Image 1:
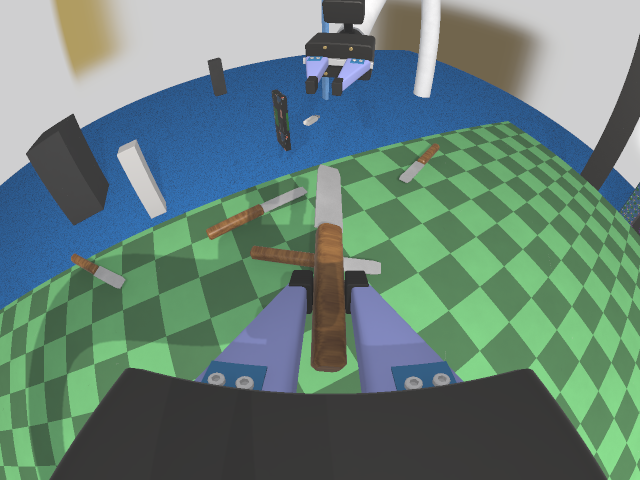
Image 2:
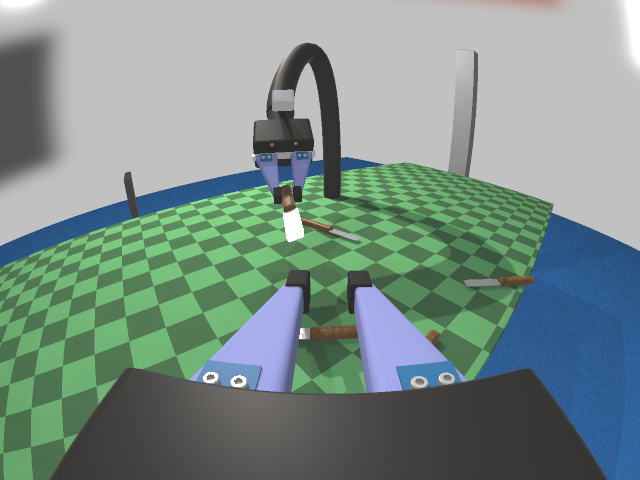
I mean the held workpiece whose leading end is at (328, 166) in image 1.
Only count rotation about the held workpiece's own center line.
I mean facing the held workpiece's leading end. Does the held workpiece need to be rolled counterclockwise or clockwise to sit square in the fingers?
clockwise
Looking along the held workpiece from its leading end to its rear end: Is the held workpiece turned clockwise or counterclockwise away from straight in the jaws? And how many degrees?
counterclockwise, 19°
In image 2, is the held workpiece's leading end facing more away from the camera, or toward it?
toward
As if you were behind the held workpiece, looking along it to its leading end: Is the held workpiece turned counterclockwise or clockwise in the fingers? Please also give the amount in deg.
clockwise, 19°
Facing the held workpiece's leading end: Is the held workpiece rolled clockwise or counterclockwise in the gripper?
counterclockwise
